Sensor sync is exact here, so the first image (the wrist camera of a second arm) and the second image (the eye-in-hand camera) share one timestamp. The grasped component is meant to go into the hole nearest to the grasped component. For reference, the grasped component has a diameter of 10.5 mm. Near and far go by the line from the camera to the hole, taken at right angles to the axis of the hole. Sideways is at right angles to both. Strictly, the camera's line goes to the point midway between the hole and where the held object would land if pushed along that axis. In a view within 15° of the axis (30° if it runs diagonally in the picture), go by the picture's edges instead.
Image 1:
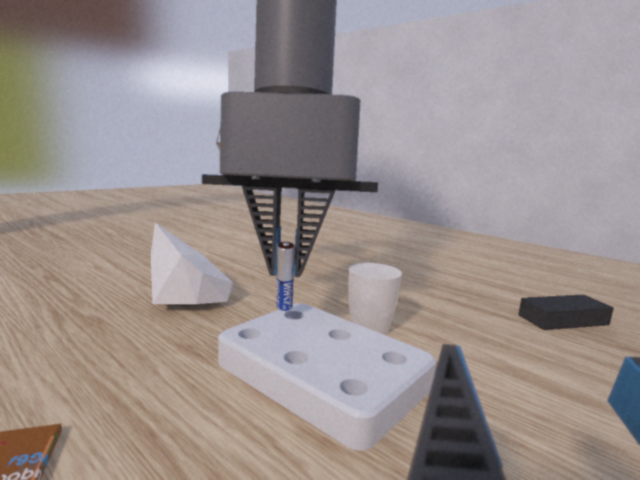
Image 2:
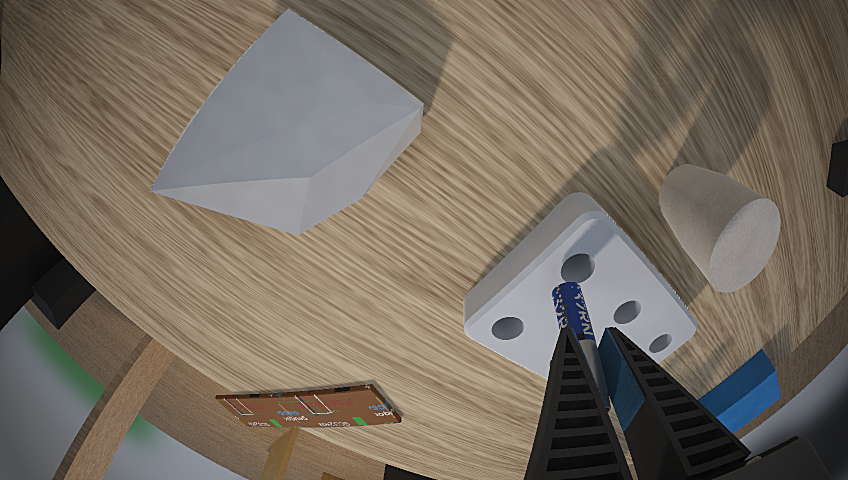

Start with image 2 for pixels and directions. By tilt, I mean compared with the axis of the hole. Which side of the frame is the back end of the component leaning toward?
Left

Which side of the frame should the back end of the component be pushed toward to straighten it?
Right

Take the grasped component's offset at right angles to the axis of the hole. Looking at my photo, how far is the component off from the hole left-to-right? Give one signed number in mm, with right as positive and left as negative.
-7.1 mm

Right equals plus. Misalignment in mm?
-7.1 mm

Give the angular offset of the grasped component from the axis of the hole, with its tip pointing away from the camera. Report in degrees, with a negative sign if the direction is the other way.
-12

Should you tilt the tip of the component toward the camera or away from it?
away
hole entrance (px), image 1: (294, 315)
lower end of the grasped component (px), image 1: (284, 306)
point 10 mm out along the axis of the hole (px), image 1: (294, 300)
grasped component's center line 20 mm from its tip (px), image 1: (285, 279)
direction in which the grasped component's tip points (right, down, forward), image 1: [-0.06, 0.89, 0.46]
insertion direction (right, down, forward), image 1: [-0.05, 0.97, 0.24]
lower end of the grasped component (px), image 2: (565, 290)
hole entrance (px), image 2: (578, 269)
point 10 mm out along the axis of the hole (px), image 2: (586, 286)
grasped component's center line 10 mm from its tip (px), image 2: (572, 314)
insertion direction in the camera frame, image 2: [0.07, -0.52, 0.85]
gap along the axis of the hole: 7.3 mm
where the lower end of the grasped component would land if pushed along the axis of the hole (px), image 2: (560, 277)
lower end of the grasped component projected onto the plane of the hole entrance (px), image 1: (284, 317)
